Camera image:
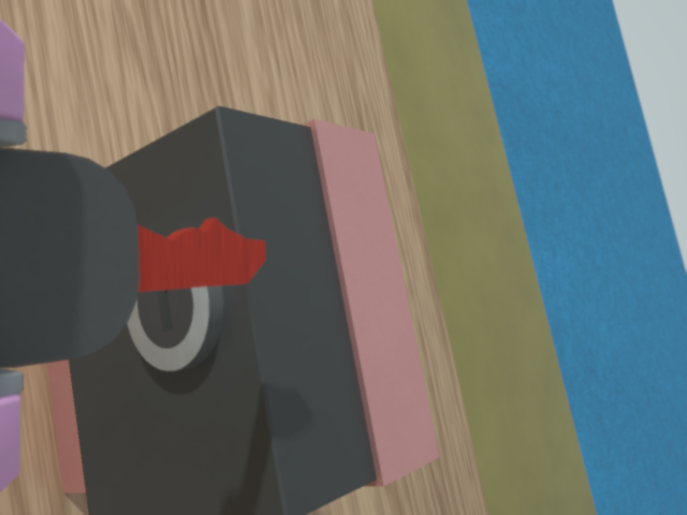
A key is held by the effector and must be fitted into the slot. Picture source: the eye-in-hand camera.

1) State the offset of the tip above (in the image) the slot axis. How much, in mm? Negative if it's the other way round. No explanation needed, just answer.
7

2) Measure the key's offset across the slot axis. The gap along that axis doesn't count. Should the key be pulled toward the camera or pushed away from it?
pushed

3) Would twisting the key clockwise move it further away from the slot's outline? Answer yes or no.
Yes

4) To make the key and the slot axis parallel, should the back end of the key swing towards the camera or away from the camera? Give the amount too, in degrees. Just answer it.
7° towards

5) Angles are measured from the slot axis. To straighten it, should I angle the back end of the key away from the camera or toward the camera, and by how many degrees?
Toward the camera, 7 degrees

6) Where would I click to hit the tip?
(260, 250)

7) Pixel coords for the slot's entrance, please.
(164, 304)

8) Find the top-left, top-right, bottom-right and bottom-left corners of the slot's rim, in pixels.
(155, 279), (165, 276), (173, 329), (163, 332)

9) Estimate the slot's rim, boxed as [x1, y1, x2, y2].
[155, 276, 173, 332]

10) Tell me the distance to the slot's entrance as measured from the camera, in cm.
10.9 cm

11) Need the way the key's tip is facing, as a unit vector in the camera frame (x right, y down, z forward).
[0.69, -0.03, 0.72]

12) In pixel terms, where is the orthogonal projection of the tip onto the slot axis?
(139, 306)

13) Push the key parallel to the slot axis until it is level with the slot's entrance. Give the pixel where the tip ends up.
(285, 250)

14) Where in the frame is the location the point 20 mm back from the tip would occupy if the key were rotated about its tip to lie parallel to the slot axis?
(127, 250)
